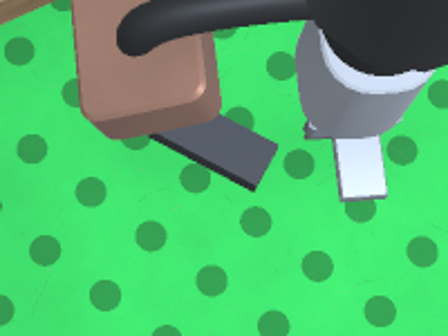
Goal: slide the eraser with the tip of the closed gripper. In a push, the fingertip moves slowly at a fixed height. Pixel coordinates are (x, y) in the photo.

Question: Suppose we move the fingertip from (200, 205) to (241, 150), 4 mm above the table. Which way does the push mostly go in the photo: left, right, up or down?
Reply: up

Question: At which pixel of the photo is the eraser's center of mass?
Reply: (213, 140)

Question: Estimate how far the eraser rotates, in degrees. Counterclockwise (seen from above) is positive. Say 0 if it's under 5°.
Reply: 33
